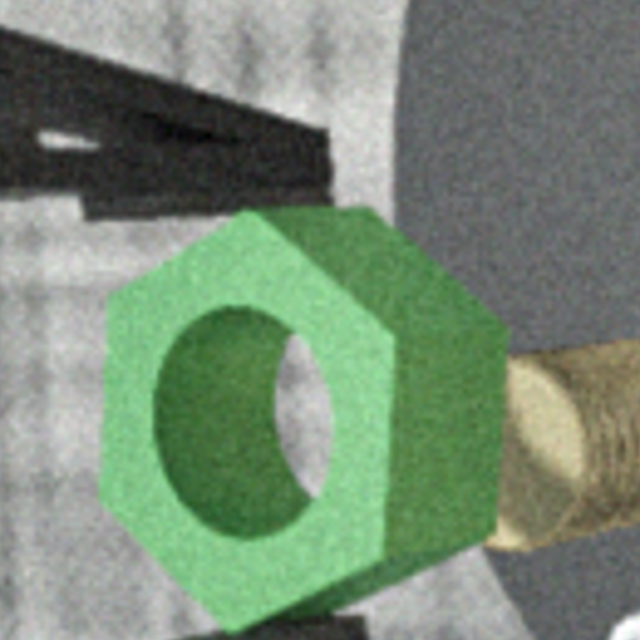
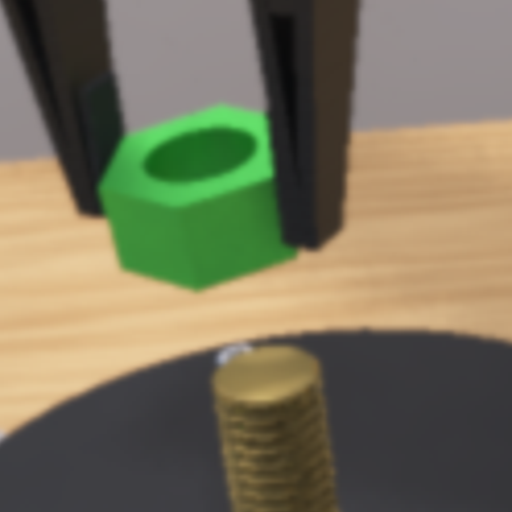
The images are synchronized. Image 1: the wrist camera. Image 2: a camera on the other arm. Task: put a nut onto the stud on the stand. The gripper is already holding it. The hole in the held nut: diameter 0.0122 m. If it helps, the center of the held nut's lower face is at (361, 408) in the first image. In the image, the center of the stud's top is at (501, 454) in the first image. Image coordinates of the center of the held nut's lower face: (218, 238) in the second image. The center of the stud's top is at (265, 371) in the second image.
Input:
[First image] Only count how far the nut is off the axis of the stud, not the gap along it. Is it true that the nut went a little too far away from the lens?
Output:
No
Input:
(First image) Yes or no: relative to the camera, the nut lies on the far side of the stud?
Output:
No
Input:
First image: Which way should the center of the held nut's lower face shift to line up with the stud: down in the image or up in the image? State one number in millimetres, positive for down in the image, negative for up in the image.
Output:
4
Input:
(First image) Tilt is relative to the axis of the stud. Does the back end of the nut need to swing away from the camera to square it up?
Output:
No
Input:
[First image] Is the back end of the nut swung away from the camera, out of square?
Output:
Yes
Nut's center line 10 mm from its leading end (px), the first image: (242, 422)
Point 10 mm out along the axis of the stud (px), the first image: (410, 471)
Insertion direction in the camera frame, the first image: [0.53, -0.09, 0.85]
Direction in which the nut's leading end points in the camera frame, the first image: [0.59, -0.08, 0.80]
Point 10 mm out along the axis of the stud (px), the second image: (253, 289)
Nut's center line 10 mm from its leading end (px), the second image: (200, 155)
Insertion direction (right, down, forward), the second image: [0.07, 0.85, 0.53]
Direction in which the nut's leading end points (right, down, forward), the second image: [0.12, 0.81, 0.58]
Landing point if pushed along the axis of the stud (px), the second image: (237, 363)
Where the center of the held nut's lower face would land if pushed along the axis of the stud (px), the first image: (503, 387)
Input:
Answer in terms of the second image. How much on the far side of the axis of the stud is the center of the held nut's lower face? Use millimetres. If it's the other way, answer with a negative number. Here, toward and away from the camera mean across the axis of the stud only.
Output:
3
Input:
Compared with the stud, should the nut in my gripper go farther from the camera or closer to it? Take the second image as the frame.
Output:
It should go closer to the camera.
